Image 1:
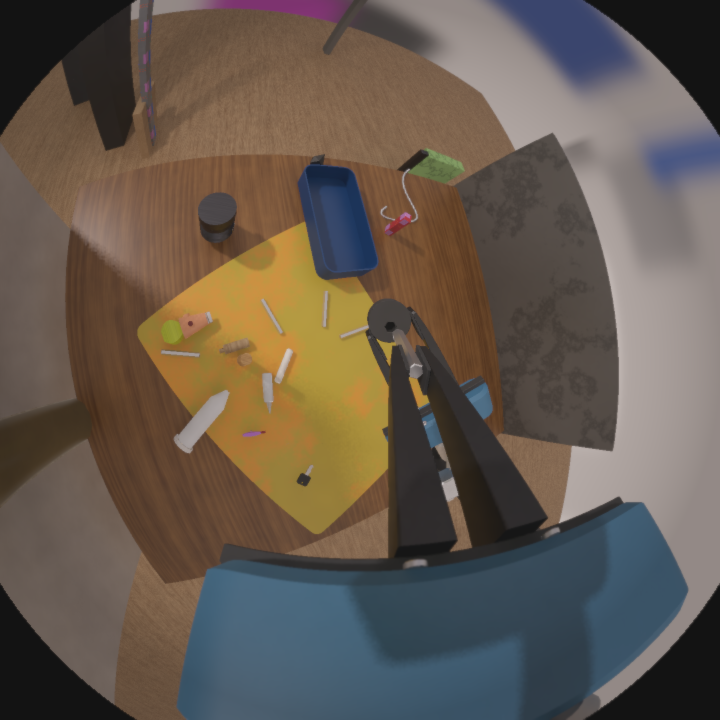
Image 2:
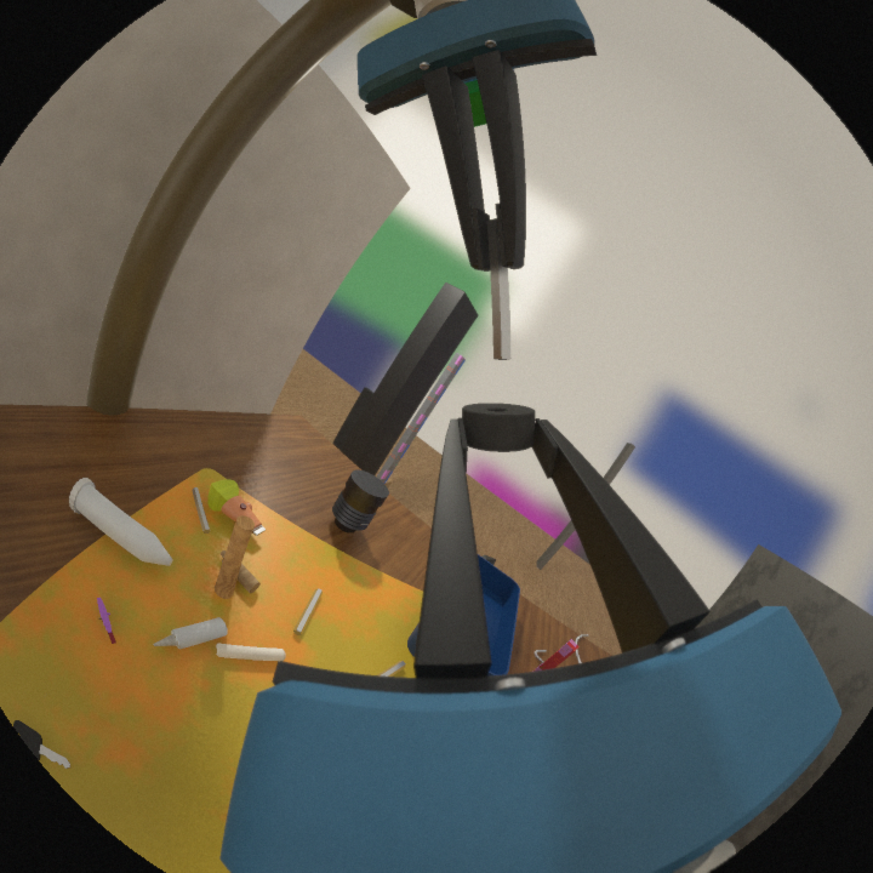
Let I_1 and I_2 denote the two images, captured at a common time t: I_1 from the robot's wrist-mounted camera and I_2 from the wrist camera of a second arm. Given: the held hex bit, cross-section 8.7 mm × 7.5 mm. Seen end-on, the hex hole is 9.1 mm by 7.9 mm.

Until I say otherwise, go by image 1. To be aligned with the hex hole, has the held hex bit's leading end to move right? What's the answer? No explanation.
No
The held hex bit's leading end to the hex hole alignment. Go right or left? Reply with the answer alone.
Left
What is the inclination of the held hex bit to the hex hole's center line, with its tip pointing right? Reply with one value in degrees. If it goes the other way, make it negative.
0
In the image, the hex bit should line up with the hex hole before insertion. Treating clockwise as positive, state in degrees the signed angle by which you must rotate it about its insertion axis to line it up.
-16°
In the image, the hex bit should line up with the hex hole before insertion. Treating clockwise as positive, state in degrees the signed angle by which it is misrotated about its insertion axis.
+16°
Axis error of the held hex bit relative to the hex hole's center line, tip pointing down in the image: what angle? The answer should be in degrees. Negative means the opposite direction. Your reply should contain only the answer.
-5
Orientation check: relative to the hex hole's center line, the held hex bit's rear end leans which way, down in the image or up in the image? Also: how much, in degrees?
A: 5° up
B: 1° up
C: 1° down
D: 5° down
D
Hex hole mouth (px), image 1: (390, 327)
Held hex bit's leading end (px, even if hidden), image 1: (397, 334)
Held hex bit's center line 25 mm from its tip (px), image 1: (403, 345)
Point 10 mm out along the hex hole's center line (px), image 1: (392, 329)
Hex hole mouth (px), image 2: (497, 409)
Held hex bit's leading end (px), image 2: (502, 359)
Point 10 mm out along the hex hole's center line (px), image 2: (497, 387)
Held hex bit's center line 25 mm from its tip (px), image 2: (500, 302)
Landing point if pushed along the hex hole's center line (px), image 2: (501, 410)
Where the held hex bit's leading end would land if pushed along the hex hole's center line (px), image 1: (393, 328)
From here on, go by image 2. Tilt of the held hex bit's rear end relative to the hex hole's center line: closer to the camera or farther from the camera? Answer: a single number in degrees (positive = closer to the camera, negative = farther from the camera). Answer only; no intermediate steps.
4
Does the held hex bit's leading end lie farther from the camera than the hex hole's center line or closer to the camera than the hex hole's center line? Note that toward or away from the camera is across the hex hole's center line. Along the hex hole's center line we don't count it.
Closer
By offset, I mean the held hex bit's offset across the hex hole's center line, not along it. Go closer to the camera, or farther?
Farther.
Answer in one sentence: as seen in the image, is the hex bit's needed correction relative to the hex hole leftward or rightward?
Its needed correction is leftward.
